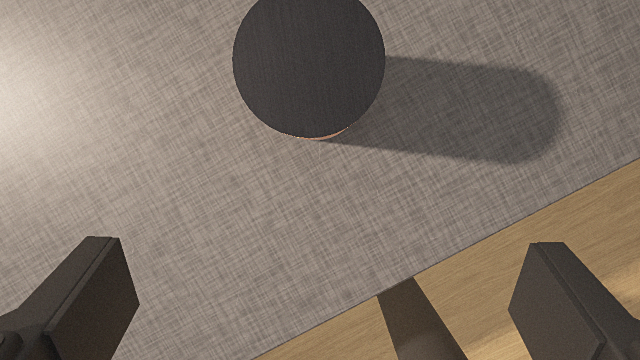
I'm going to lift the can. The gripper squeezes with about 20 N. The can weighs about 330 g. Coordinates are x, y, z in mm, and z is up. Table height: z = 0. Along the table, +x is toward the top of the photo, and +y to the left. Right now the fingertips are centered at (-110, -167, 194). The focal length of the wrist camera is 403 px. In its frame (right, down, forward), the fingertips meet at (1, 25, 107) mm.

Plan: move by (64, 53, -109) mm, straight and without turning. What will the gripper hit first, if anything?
The can

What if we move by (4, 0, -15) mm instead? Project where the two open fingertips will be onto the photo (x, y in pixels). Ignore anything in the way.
(154, 242) and (493, 246)

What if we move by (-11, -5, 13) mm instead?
(124, 334) and (562, 341)
